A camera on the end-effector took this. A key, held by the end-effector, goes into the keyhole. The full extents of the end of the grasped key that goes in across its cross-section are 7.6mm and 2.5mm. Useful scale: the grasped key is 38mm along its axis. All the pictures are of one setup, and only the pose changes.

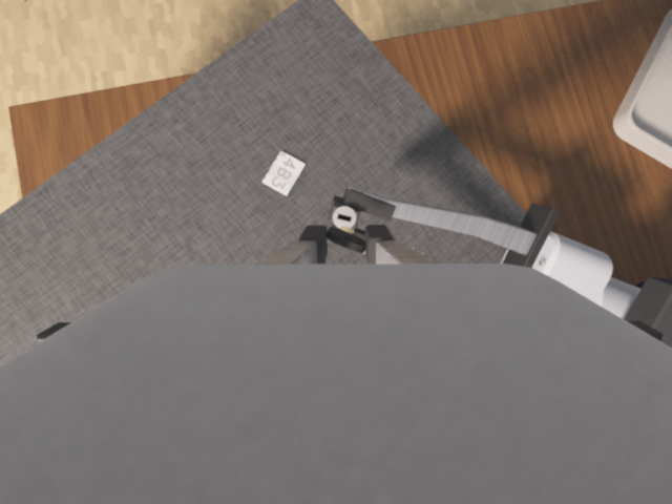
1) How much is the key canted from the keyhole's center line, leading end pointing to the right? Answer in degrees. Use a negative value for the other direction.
+1
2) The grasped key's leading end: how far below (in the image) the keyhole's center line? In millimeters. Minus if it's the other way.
+3.0
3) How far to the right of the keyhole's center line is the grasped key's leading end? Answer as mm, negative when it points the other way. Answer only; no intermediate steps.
+2.1

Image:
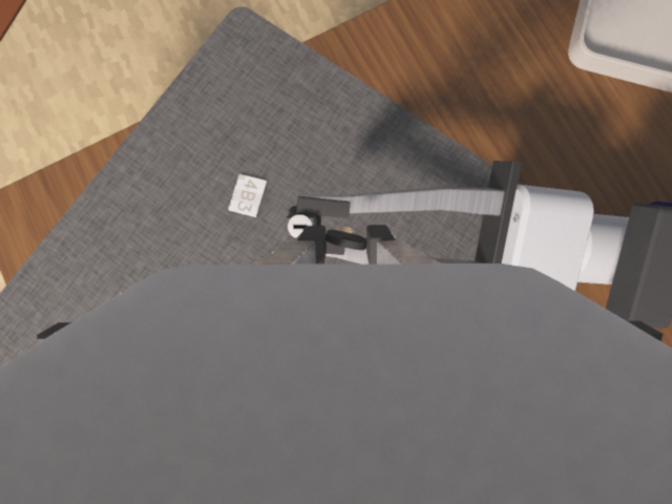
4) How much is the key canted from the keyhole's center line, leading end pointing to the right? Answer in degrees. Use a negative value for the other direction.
0
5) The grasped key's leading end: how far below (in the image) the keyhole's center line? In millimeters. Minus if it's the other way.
-1.0
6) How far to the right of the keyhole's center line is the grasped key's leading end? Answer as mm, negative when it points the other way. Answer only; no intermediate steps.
+26.4

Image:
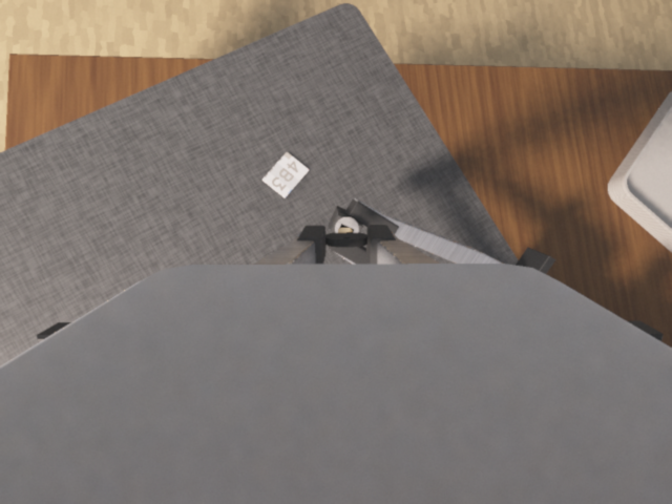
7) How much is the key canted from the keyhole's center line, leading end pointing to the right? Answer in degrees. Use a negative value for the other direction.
0
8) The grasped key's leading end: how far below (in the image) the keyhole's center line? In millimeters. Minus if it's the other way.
-1.3
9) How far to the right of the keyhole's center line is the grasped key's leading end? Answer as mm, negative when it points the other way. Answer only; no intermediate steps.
-1.0

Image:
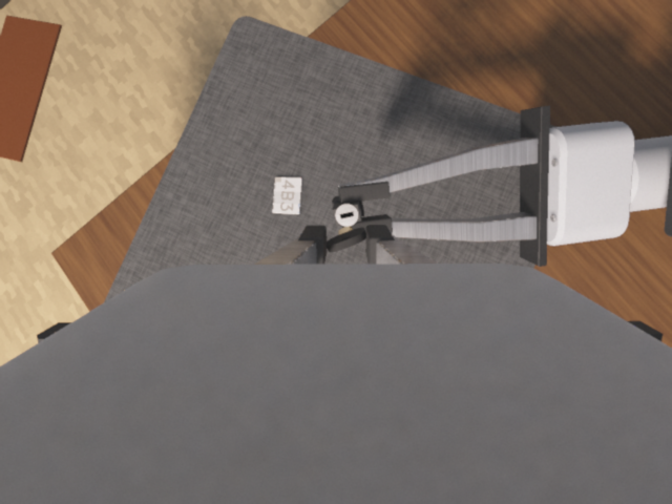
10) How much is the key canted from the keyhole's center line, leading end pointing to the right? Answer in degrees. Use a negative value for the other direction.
-2
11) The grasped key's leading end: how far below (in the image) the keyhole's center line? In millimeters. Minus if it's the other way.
+2.1
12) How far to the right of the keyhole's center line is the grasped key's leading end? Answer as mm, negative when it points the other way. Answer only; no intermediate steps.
+0.7

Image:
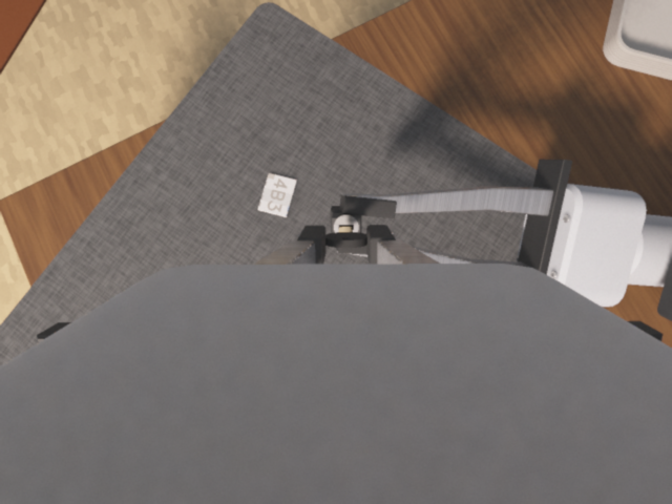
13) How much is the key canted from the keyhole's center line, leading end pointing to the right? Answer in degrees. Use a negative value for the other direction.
0
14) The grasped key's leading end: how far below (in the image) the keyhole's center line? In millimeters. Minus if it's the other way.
0.0
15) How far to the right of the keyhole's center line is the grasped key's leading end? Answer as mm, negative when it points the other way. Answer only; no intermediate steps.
0.0

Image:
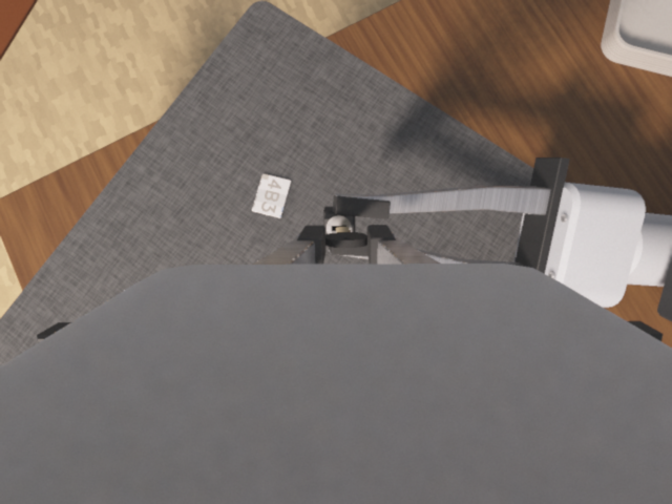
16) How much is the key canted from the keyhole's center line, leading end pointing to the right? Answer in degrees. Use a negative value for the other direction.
-4
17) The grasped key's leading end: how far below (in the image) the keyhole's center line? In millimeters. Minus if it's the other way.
+0.2
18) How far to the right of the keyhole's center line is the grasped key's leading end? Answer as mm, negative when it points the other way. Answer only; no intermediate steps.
+2.1

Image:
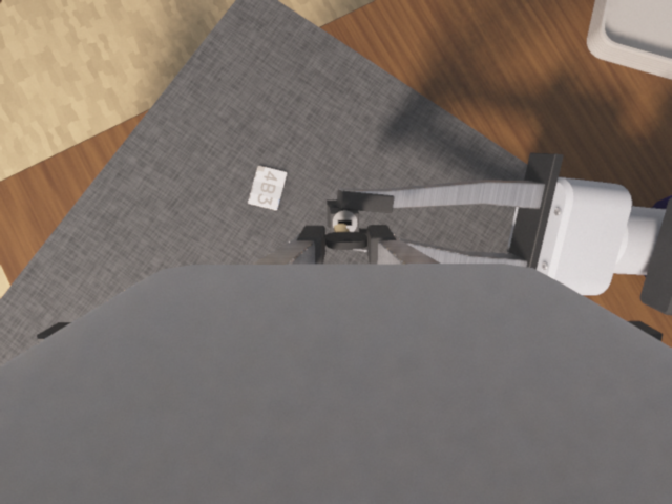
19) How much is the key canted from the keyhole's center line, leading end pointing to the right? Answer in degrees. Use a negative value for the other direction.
-3
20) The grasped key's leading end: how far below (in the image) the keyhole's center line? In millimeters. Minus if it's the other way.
+0.7
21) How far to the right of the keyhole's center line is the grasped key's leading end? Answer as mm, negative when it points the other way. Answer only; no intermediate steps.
-2.8

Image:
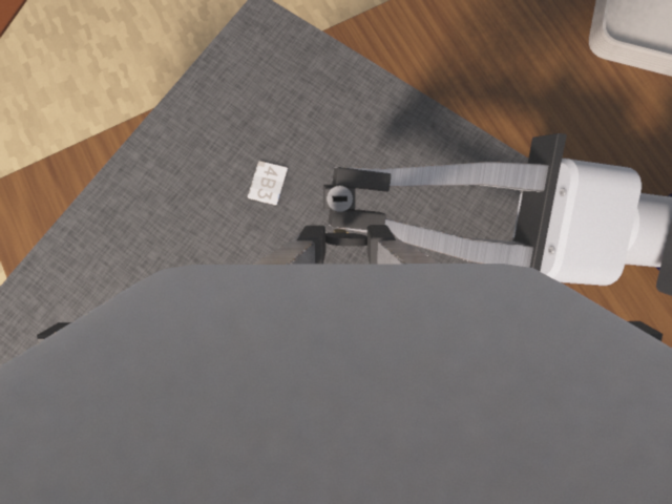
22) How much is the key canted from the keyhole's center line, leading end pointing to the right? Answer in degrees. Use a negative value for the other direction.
-6
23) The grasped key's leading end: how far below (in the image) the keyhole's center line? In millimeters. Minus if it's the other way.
+17.2
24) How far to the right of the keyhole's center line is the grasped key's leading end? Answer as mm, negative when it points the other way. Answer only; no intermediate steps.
-0.1
